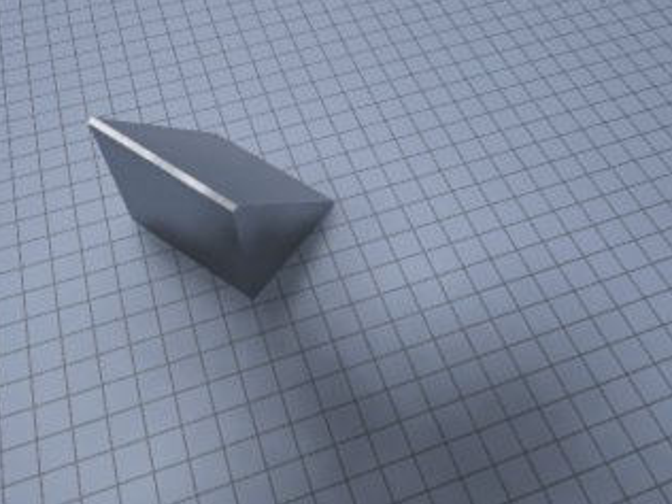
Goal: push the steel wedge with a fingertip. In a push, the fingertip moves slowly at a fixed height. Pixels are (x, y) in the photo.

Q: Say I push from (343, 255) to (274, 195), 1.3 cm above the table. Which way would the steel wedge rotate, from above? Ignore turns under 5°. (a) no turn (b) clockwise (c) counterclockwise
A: c
